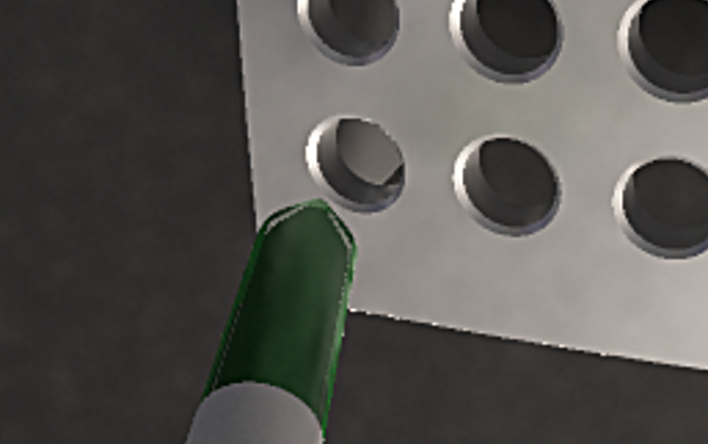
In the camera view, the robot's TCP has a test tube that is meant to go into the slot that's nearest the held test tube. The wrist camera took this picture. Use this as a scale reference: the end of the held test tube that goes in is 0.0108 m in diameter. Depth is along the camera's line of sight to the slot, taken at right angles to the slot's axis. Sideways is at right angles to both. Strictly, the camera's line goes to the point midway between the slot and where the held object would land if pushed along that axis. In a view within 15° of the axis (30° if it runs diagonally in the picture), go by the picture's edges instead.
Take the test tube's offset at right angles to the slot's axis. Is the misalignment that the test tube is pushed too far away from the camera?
No

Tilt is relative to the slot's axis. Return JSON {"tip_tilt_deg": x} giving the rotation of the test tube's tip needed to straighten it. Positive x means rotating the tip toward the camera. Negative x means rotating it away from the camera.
{"tip_tilt_deg": 13}

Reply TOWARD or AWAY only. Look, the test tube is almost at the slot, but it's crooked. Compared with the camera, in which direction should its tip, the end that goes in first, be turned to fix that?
TOWARD

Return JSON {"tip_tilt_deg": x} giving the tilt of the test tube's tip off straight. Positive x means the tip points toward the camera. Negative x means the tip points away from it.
{"tip_tilt_deg": -13}

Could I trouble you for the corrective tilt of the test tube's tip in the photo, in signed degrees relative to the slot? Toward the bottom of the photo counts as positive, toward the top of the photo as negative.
+14°
